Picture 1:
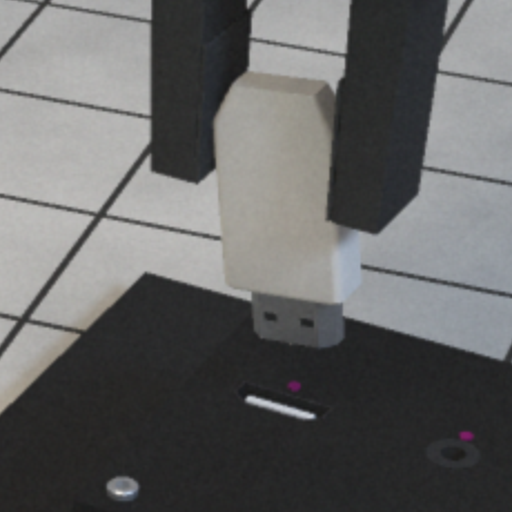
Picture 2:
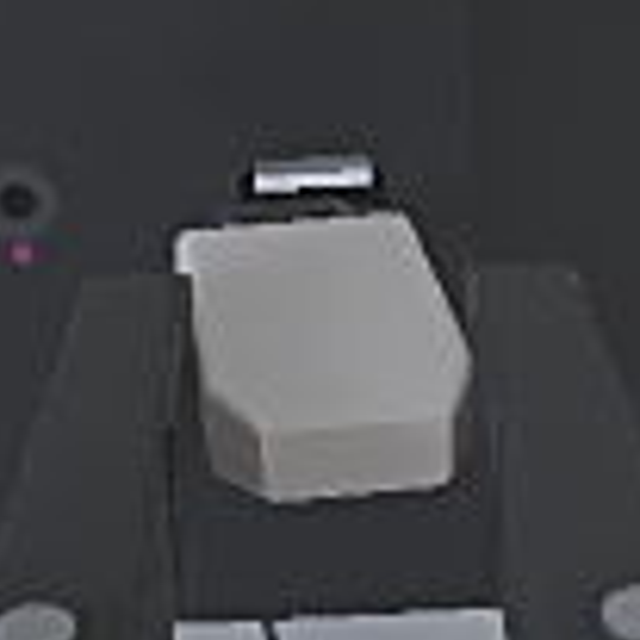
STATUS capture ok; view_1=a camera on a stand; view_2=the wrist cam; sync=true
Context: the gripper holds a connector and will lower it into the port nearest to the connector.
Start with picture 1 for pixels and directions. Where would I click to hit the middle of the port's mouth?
(280, 403)

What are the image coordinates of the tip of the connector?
(296, 337)

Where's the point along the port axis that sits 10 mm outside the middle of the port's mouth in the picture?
(284, 348)

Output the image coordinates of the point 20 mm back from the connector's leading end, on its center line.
(288, 220)

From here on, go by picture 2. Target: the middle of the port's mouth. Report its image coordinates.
(311, 183)

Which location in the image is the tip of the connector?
(280, 222)

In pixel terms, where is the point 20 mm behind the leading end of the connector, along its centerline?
(312, 320)

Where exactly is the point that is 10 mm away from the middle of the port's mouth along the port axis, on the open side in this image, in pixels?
(312, 225)

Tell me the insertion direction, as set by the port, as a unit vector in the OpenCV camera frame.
[-0.01, -0.49, 0.87]

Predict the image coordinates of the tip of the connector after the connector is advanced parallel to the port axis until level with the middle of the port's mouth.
(282, 164)

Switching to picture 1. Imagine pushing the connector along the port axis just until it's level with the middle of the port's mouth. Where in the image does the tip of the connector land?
(290, 414)

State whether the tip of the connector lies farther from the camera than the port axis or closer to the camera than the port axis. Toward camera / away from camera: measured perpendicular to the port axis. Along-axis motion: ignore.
closer

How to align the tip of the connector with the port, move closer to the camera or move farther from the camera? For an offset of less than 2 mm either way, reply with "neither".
farther

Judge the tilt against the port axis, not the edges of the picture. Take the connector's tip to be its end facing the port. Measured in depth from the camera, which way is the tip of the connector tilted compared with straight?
Toward the camera

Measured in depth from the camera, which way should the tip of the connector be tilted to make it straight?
Away from the camera

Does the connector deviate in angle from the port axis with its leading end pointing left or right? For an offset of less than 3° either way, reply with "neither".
right

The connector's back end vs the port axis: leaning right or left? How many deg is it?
7° left

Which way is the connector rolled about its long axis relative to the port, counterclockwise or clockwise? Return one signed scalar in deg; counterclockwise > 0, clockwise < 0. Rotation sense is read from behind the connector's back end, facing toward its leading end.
-2

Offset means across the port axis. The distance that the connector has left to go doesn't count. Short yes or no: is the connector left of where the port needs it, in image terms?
No

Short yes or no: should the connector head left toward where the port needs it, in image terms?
Yes

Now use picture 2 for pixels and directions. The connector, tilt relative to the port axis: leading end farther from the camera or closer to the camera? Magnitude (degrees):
0°
